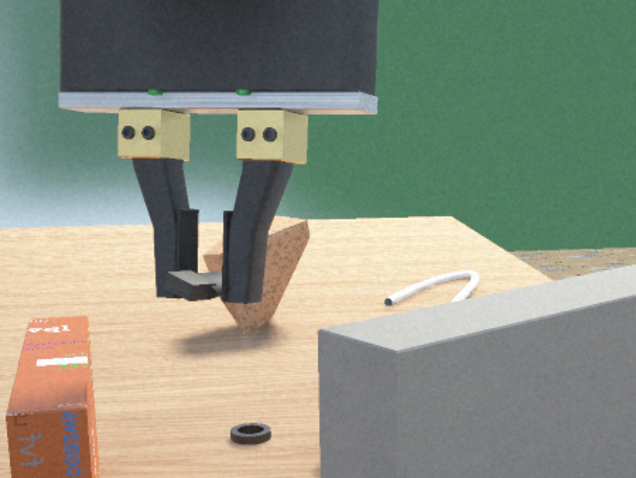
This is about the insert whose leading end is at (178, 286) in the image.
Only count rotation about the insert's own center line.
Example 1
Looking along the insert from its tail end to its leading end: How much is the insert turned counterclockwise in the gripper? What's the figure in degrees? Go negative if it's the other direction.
+18.9

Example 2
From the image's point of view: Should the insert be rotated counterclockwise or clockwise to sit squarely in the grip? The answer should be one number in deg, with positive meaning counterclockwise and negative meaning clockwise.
+18.9

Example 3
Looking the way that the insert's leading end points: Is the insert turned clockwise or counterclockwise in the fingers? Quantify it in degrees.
18.9 degrees counterclockwise

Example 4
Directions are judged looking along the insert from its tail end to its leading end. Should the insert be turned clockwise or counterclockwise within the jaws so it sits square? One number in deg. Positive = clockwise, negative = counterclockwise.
+18.9
